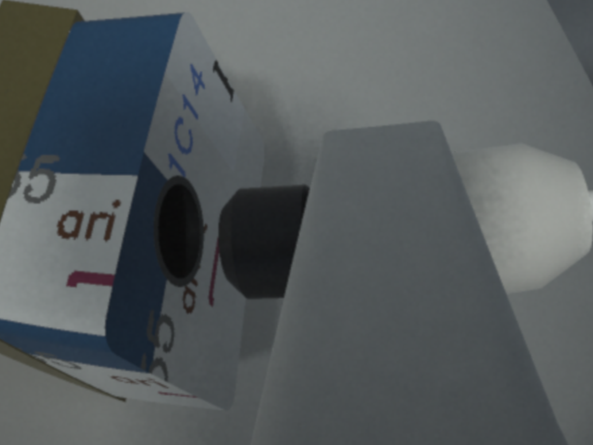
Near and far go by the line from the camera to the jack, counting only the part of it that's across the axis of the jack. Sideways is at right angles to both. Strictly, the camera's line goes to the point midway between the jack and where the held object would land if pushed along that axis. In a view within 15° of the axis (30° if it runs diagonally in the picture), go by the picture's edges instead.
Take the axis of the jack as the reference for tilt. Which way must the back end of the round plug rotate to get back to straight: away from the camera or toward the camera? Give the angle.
Toward the camera, 8°
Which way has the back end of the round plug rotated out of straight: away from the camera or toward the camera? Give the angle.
Away from the camera, 8°
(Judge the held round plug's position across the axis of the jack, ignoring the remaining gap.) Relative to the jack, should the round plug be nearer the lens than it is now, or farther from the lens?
Farther
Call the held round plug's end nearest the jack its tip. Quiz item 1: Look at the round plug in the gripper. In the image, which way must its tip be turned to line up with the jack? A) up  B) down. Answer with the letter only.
A
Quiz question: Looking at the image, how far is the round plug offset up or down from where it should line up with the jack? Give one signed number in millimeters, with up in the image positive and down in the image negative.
-1.9 mm
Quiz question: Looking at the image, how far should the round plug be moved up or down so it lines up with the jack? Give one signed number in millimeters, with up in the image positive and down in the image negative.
+1.9 mm
